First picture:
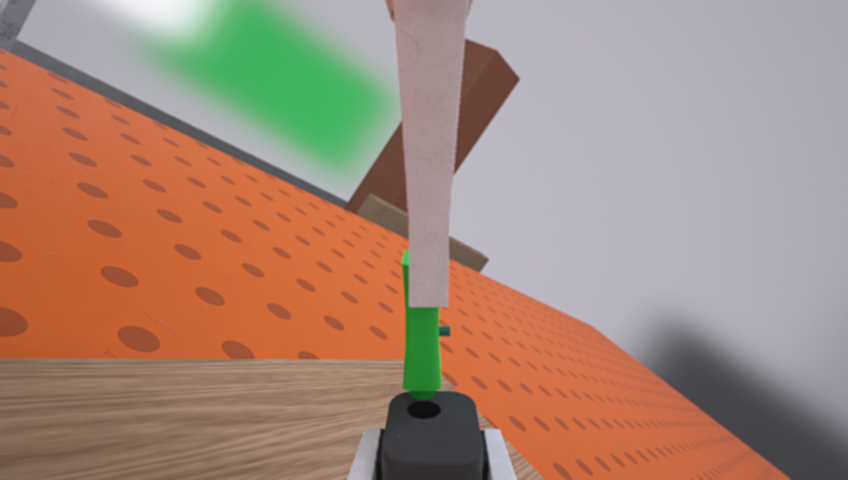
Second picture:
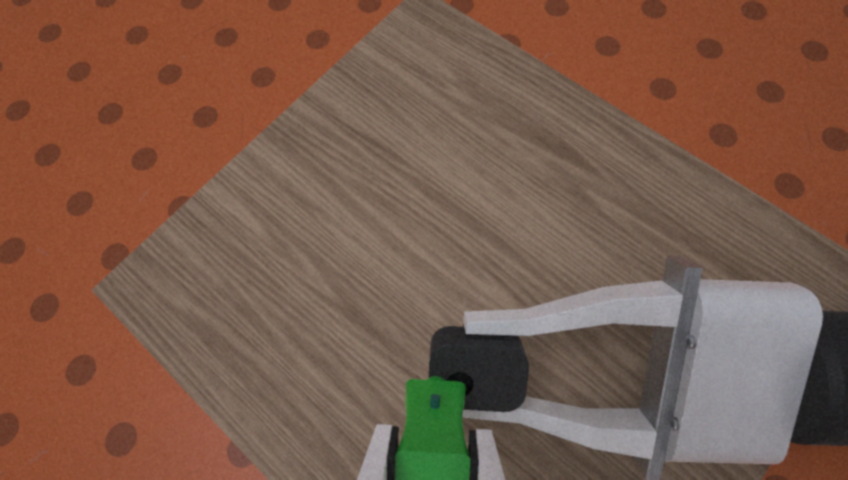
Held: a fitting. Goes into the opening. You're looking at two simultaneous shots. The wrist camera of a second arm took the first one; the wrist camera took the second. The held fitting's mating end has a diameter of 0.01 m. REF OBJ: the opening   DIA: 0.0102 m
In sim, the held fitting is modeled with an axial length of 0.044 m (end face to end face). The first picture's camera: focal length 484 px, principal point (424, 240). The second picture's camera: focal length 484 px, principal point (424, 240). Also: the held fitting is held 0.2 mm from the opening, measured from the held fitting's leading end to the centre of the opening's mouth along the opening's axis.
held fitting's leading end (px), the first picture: (422, 394)
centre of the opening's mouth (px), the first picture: (423, 409)
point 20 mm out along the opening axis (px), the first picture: (424, 346)
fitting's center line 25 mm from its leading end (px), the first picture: (422, 318)
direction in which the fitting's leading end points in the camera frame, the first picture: [0.00, 0.98, 0.19]
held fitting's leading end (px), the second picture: (435, 384)
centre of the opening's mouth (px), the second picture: (459, 384)
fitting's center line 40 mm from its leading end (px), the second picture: (432, 460)
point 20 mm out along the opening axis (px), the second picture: (461, 417)
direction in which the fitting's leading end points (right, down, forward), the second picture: [0.04, -0.25, 0.97]
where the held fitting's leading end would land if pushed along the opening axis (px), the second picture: (435, 384)
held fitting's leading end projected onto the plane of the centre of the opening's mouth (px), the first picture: (422, 394)
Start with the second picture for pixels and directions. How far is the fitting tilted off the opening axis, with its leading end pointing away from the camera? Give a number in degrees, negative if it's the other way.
0
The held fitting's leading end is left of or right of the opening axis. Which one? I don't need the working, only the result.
left
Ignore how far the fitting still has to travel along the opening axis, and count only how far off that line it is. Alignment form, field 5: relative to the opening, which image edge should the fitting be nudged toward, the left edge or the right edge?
Right edge
